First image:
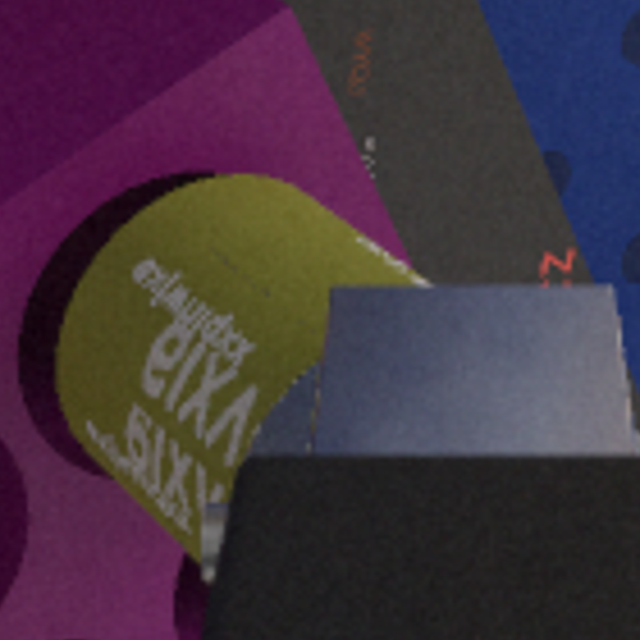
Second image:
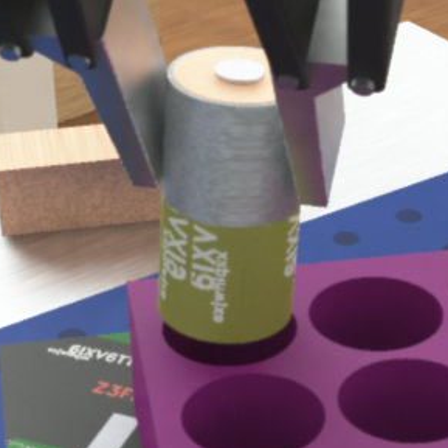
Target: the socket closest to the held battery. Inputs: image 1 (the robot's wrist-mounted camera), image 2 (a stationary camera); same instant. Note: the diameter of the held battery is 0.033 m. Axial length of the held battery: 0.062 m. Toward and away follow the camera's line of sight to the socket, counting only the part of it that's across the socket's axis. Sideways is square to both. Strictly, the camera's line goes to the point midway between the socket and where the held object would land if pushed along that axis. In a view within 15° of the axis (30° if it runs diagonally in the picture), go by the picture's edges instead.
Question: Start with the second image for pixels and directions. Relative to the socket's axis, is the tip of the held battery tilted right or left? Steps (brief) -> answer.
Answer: Tip at (224, 308)
50 mm back along its center line: (236, 120)
If it were straight, that would be at (220, 123)
The difference has a component of 15.7 px right
At about 4.38 px/mm, that's 15.7 / 4.38 = 3.6 mm
Its tail end leans asin(3.6 / 50) = 4° that way, so its tip points left
=> left

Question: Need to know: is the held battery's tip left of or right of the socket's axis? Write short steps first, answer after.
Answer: Tip at (224, 308), socket at (229, 327)
Gap along the axis ≈ 4.3 mm
Pushed straight in, it lands at (224, 323)
Its miss has a component of 4.8 px left
Scale that way ≈ 4.05 px/mm
Offset = 4.8 / 4.05 = 1.2 mm
=> left

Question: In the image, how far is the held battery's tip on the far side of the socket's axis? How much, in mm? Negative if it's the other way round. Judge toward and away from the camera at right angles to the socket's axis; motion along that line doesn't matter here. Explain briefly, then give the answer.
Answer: The second image: tip at (224, 308), socket at (229, 327)
The first image: tip at (204, 329), socket at (172, 330)
Let g be the gap along the axis, d the offset away from the second image's camera, and s the offset to the right in the second image
s ≈ -1.2 mm
In the second image it looks 4.6 mm out along the axis: 0.83 g + 0.56 d = 4.6
In the first image it looks -2.2 mm across the axis (down is positive): -0.92 d + 0.39 s = -2.2
Solving: g = 4.3 mm, d = 1.9 mm
=> 1.9

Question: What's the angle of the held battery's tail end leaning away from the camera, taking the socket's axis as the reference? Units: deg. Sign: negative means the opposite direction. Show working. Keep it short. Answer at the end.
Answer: If it were straight, the held battery would be seen about 57° from end-on
It's seen about 59° from end-on
Its tail end leans 59 - 57 = 2° away from the camera, so its tip points towards the camera
=> 2

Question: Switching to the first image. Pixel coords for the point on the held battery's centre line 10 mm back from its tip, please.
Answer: (258, 374)

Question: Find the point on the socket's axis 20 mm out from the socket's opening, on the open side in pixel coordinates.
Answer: (268, 416)

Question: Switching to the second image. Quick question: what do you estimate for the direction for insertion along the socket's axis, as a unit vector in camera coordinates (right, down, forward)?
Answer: [0.03, 0.77, 0.63]

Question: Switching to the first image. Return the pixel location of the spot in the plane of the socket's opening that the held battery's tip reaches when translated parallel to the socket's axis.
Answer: (185, 312)

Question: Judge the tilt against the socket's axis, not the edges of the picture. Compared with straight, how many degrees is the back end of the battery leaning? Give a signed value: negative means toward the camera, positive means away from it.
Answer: +5°
